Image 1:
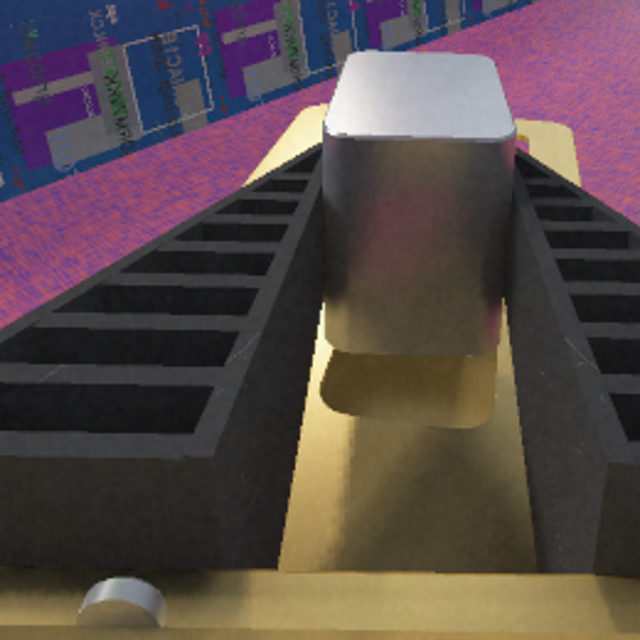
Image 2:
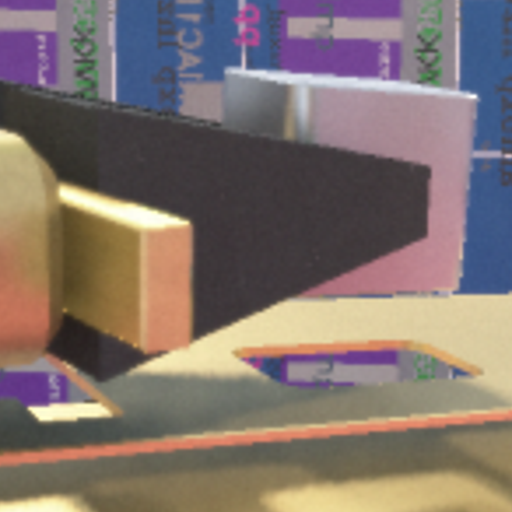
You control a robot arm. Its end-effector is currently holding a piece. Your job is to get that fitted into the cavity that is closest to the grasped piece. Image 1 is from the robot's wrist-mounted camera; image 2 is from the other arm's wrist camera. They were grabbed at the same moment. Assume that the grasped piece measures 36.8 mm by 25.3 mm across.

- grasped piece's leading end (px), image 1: [414, 276]
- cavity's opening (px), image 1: [418, 332]
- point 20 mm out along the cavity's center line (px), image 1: [421, 232]
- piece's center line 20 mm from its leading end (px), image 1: [417, 164]
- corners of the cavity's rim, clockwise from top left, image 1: [365, 260], [501, 274], [493, 433], [310, 410]
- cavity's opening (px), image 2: [358, 361]
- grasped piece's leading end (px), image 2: [338, 279]
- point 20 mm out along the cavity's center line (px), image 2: [366, 247]
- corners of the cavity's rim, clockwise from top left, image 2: [221, 348], [416, 338], [495, 375], [289, 389]
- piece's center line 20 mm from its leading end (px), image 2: [347, 160]
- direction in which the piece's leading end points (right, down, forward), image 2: [-0.11, 0.95, 0.28]
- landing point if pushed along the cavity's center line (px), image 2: [333, 362]
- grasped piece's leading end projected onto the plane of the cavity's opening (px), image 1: [412, 350]
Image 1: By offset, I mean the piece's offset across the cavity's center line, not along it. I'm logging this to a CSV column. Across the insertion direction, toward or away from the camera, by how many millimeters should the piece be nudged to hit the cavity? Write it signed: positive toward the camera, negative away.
-4
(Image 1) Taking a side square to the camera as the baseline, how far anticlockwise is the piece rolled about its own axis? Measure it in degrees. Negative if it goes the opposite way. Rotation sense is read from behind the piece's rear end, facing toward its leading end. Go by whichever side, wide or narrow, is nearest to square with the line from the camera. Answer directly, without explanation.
0
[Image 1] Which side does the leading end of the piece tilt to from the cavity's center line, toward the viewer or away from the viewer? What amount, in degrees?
1 deg toward
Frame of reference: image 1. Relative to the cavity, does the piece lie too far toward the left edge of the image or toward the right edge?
It lies too far toward the left edge.
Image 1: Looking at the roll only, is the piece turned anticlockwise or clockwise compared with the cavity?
anticlockwise
